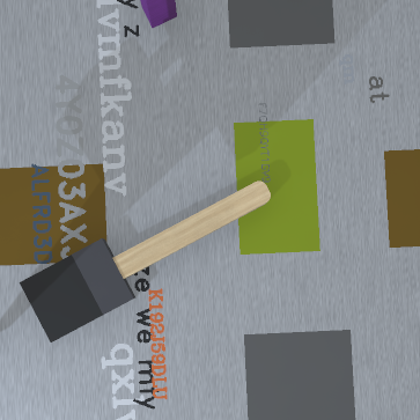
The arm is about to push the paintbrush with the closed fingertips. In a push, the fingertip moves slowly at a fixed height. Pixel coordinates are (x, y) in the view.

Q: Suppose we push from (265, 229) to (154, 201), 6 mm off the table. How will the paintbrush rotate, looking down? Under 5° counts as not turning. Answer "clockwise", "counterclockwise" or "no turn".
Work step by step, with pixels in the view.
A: In the view, it goes mostly left.
The center of mass is at (125, 265).
The push's line passes above the center of mass.
Pushing left, above the center of mass, turns it counterclockwise.
Answer: counterclockwise
